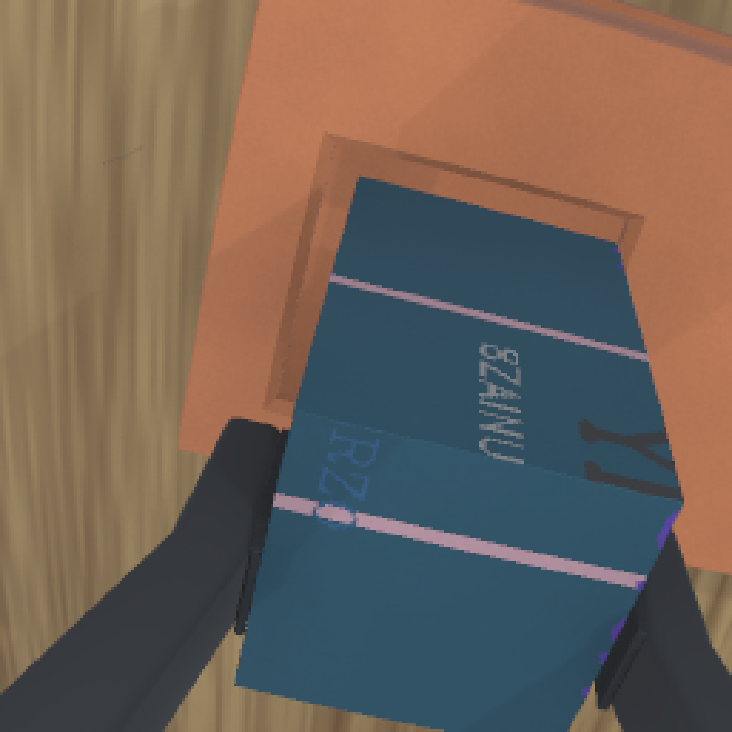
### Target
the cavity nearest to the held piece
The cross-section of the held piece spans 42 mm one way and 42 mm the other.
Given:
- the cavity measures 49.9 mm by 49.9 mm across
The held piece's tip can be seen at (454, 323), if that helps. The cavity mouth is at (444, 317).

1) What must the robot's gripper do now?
It's lined up and straight, so push it straight in.
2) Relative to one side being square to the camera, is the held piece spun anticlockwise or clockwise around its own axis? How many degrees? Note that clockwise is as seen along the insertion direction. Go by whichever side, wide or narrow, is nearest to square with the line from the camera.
13 deg clockwise
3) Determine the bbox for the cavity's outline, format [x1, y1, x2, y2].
[274, 146, 630, 466]
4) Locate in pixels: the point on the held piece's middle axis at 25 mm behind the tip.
(451, 403)
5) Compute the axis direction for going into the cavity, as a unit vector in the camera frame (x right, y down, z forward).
[0.04, -0.52, 0.85]
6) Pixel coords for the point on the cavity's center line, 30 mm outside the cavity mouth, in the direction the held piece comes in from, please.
(439, 410)
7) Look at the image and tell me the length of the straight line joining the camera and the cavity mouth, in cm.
18.9 cm
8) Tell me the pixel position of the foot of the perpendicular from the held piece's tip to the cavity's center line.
(443, 334)
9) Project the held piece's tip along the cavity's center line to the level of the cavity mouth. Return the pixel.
(455, 306)
